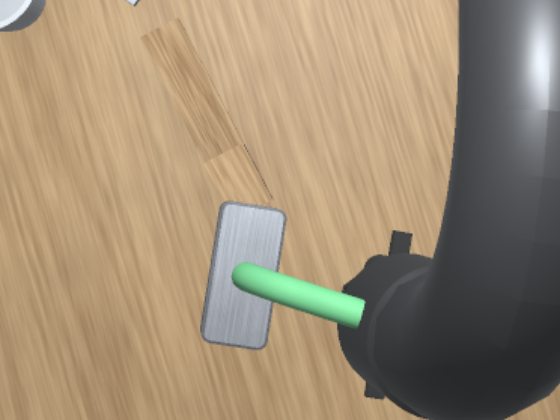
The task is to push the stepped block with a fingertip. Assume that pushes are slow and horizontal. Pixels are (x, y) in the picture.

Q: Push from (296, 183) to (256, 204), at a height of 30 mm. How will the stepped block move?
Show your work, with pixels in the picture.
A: In the picture, it goes mostly left.
The center of mass is at (218, 142).
The push's line passes below the center of mass.
Pushing left, below the center of mass, turns it clockwise.
Answer: It slides, and turns clockwise by about 10° (seen from above).
